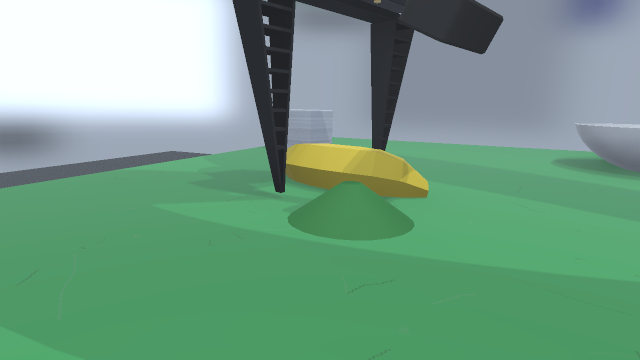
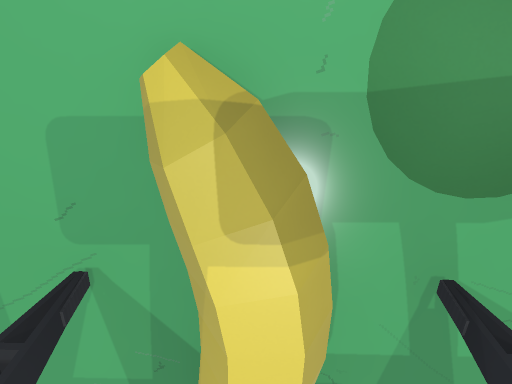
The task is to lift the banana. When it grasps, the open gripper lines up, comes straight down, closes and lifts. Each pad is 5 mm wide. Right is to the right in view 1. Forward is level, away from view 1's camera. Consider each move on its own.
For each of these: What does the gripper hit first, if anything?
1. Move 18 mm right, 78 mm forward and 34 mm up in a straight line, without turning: The banana
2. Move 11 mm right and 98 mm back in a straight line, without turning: The banana
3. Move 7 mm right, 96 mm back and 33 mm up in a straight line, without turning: The banana
